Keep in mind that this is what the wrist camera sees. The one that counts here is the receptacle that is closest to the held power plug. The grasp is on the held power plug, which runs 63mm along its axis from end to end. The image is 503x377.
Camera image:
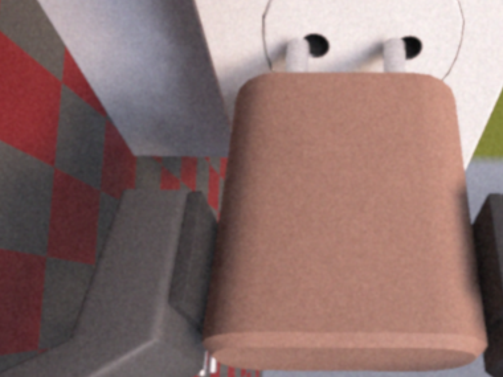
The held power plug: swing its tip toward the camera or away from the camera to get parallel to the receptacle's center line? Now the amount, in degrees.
away, 1 degree
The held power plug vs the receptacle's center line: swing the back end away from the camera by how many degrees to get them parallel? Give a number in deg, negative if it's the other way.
-1
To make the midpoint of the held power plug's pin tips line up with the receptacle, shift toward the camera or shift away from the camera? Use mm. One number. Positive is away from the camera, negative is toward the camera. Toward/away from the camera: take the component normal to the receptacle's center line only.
2
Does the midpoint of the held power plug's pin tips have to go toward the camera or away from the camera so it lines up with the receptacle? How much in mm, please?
away, 2 mm
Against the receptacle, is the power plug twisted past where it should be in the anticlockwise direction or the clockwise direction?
anticlockwise
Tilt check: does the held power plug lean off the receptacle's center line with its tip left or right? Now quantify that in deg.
0 degrees
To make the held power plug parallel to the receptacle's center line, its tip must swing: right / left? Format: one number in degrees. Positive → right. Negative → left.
0
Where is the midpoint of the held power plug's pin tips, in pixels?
(345, 45)
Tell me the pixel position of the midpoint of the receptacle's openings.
(361, 47)
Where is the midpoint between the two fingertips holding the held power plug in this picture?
(344, 225)
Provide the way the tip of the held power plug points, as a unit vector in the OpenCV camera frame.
[0.01, -0.91, 0.42]
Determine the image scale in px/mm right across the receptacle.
4.9
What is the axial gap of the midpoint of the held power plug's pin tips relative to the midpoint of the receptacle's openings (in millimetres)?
1 mm
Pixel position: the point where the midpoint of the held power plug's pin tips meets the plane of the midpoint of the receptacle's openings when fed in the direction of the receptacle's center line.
(345, 40)
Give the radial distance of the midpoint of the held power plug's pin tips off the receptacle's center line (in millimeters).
4 mm
